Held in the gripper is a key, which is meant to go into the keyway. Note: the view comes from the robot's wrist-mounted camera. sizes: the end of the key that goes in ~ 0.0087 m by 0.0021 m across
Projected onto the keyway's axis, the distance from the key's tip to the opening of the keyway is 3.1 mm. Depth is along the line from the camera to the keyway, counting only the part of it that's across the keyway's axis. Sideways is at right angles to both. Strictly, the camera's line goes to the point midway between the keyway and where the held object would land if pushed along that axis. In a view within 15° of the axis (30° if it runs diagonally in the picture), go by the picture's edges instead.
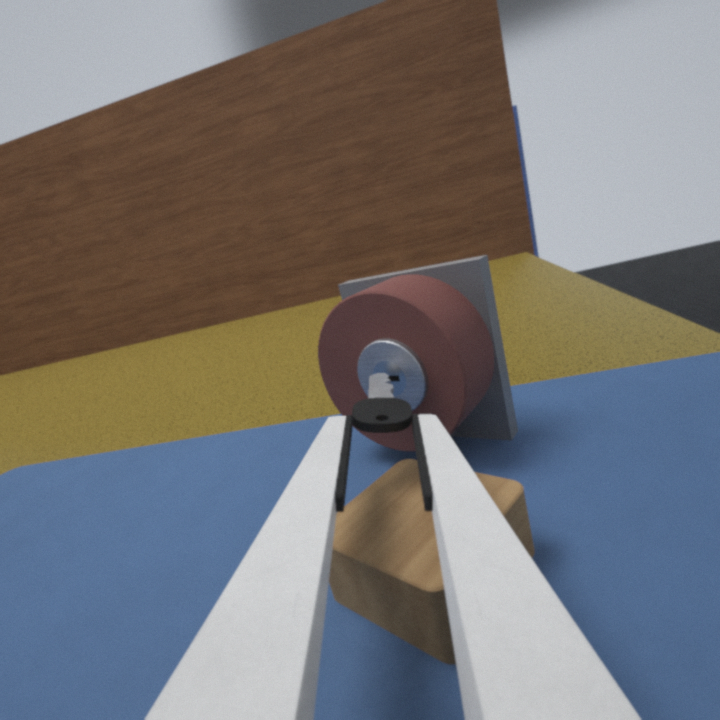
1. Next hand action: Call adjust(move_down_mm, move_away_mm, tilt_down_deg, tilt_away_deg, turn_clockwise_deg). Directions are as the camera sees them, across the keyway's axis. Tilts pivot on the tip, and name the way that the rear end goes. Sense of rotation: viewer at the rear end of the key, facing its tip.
adjust(2.8, 0.2, -18, 28, -13)

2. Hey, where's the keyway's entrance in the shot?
[389, 378]

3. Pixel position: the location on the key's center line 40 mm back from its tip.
[382, 424]

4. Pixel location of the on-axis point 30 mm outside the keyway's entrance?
[343, 413]

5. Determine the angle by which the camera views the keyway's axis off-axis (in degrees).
40°

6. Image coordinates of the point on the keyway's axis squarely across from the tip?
[385, 381]

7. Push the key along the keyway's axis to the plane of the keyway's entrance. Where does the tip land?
[385, 372]
